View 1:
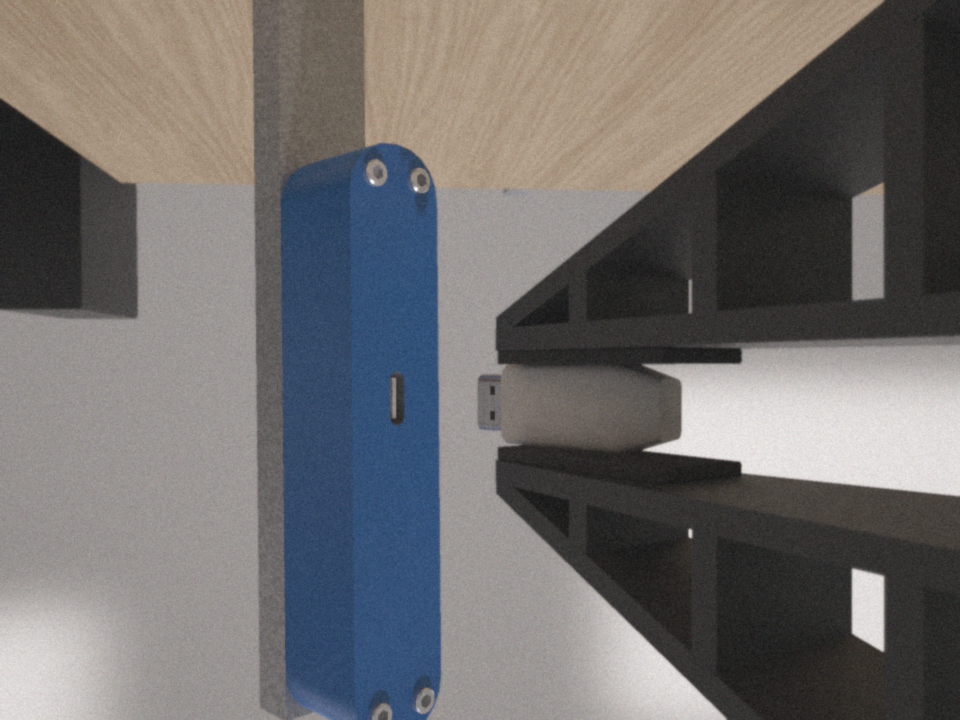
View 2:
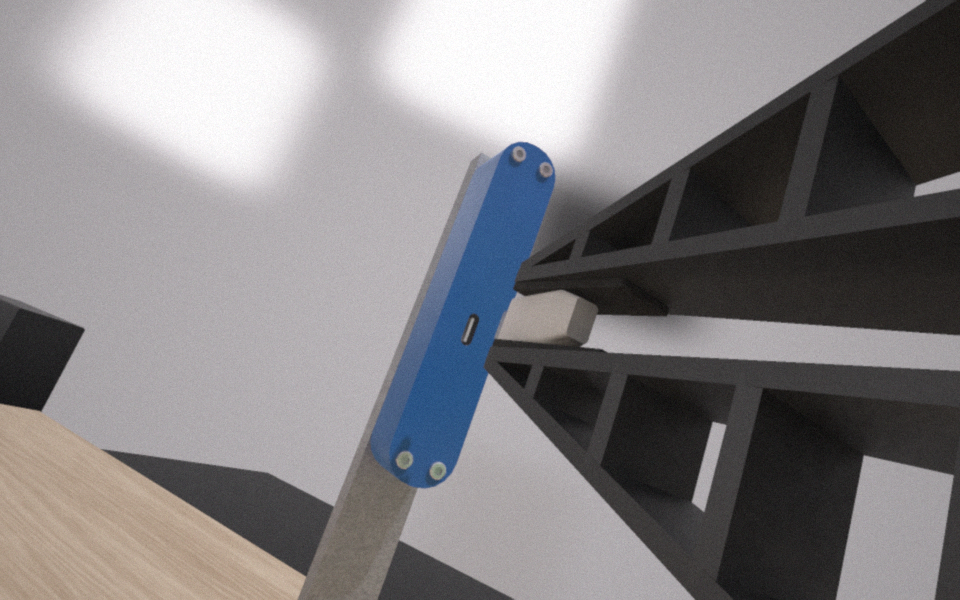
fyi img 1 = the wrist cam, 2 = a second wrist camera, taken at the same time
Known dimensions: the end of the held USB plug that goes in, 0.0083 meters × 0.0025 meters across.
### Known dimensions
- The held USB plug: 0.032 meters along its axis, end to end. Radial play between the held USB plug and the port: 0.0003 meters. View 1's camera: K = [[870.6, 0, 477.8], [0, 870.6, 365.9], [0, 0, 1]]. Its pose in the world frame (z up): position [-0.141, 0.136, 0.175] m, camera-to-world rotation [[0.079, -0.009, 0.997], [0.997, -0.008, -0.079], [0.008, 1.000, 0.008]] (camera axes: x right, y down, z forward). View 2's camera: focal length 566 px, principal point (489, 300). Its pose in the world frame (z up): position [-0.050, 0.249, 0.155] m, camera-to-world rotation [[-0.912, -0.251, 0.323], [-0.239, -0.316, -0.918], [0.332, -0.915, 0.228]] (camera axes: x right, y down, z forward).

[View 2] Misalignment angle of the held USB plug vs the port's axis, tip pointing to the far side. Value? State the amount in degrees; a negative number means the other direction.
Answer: 0
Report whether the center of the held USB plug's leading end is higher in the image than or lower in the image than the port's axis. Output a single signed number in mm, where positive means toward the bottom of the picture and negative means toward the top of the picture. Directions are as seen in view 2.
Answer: 0.0
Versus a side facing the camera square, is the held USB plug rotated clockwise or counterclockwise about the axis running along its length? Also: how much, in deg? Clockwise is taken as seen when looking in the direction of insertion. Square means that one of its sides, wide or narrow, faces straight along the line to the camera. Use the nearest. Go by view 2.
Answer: clockwise, 27°
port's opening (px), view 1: (397, 398)
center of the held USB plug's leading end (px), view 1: (482, 402)
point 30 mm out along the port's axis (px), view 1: (533, 403)
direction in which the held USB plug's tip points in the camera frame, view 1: [-0.70, 0.00, 0.71]
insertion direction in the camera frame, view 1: [-0.70, 0.00, 0.71]
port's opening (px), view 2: (470, 329)
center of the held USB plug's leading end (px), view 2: (503, 326)
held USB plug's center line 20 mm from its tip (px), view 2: (547, 323)
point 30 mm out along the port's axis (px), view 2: (524, 325)
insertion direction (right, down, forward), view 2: [-0.42, 0.08, 0.91]
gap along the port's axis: 19.8 mm
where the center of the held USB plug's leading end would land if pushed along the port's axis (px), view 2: (470, 329)
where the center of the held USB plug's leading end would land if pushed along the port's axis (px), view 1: (397, 398)
